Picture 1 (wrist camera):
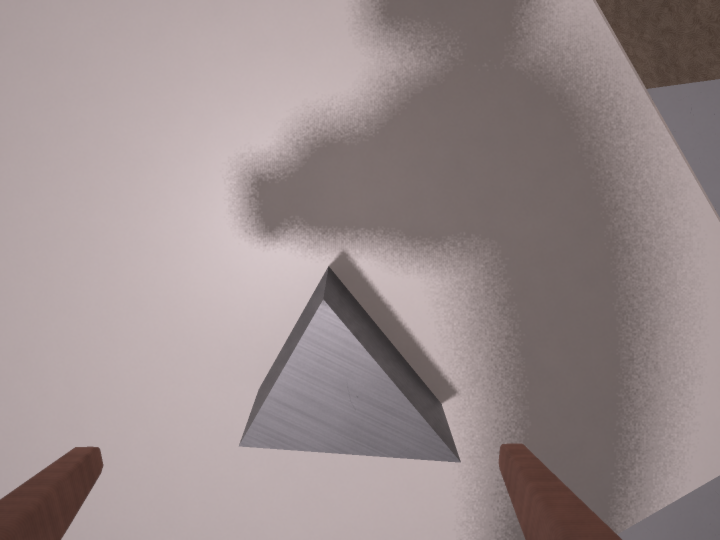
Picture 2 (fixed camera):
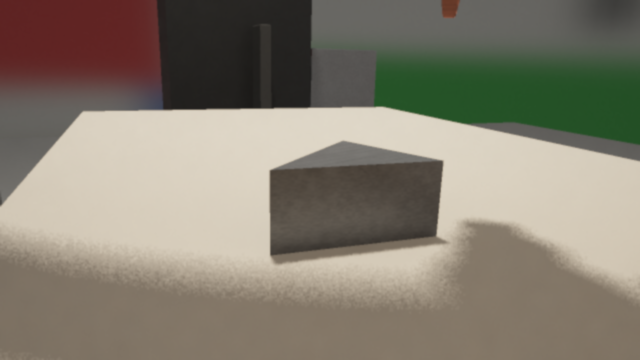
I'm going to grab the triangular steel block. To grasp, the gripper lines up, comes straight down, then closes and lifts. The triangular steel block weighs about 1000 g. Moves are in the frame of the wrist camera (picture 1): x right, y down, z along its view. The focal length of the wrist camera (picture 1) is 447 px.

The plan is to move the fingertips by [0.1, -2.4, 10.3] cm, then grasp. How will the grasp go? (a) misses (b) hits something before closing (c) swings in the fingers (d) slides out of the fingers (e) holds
d
